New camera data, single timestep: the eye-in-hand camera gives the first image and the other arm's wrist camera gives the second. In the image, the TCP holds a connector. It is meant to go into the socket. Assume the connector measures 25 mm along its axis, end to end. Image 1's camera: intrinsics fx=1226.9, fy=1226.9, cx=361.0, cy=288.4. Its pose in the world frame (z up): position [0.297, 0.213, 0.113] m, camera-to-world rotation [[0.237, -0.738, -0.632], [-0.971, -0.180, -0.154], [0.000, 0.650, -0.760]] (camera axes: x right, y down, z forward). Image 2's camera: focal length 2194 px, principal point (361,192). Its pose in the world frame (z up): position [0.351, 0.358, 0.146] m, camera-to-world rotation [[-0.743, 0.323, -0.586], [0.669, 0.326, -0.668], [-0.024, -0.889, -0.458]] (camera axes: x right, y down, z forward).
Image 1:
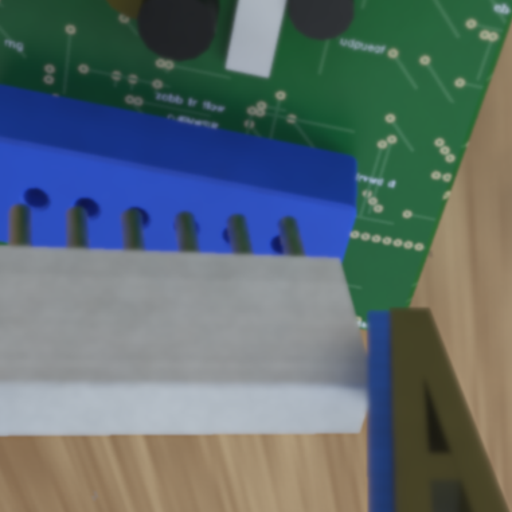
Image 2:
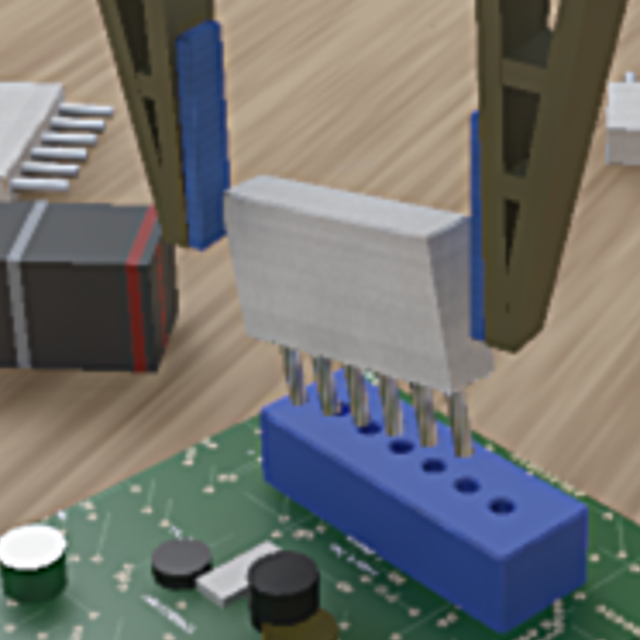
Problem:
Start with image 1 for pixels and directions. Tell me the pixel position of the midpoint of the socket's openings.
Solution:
(160,223)
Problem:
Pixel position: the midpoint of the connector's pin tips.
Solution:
(158,218)
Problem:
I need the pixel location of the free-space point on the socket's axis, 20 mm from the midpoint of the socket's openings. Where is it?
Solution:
(132,358)
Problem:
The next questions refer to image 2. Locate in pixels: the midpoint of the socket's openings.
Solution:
(417,455)
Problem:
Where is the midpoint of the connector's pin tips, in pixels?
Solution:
(379,426)
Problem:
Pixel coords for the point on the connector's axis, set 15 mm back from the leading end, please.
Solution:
(355,294)
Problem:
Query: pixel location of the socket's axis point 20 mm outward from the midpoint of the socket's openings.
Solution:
(415,293)
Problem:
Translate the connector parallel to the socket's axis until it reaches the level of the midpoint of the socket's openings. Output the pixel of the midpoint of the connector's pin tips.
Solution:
(380,477)
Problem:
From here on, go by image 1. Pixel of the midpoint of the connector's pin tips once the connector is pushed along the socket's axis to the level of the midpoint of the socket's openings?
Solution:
(166,179)
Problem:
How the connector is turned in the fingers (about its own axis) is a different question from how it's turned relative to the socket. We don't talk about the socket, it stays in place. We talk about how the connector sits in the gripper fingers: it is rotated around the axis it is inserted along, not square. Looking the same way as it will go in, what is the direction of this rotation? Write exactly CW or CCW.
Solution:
CW
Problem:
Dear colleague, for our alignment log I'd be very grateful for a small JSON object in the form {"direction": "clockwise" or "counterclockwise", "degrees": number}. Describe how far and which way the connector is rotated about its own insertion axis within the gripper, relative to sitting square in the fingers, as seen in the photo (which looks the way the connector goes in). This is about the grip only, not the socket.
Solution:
{"direction": "clockwise", "degrees": 12}
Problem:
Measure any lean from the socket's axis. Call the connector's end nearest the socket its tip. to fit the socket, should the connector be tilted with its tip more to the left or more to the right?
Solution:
right
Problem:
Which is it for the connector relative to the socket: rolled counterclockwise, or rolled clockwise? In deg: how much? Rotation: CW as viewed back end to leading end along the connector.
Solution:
Counterclockwise, 1°
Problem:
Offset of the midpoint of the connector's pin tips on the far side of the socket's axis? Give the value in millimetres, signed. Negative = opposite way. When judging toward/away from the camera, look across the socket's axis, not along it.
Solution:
-6
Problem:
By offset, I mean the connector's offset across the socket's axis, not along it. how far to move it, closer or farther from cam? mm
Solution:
farther, 6 mm
